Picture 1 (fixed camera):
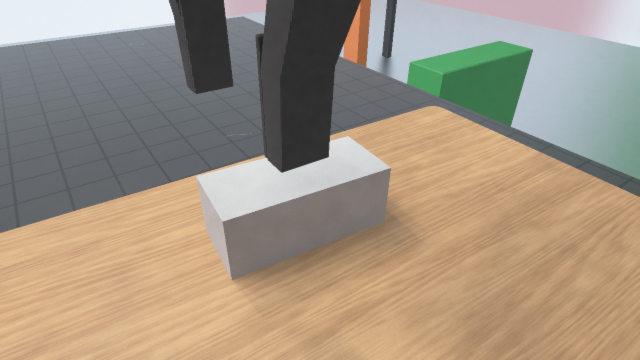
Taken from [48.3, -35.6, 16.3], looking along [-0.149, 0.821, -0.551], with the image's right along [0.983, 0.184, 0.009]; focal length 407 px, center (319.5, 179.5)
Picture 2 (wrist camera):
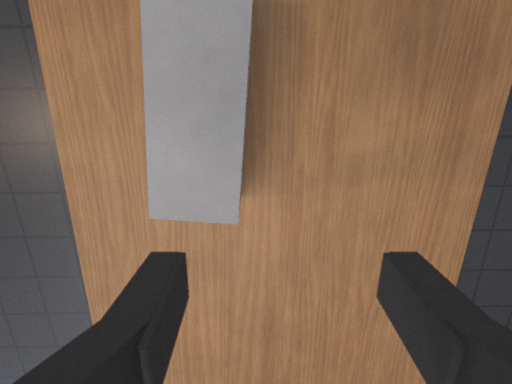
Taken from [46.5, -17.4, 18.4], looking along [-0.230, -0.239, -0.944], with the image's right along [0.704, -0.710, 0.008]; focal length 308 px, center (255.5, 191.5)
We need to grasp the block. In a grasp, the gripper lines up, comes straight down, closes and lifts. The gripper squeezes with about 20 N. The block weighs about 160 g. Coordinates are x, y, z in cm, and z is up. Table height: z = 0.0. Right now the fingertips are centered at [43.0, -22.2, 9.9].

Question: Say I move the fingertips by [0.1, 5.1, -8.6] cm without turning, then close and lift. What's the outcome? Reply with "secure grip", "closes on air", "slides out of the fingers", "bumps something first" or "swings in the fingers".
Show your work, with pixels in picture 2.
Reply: Open fingertips: [149, 125] and [263, 126]
Their height above the table: 1.3 cm
Way in: clear.
The fingers overlap it by 2.7 cm from their tips.
Width at the pads: 4.5 cm
Once gripped, the pads press on it head-on.
Weight: about 160 g
Center of mass: [201, 117], 0.6 cm horizontally from the middle of where it's gripped
The pads can hold that.
Answer: secure grip

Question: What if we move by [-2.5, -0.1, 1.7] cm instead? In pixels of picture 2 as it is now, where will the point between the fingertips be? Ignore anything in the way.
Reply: [230, 364]

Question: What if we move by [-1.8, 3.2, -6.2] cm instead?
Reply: [202, 186]

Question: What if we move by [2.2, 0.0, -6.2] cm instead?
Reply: [304, 174]

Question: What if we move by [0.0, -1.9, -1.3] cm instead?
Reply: [314, 284]

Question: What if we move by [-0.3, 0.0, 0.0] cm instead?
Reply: [278, 279]

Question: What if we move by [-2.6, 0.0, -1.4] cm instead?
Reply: [231, 294]
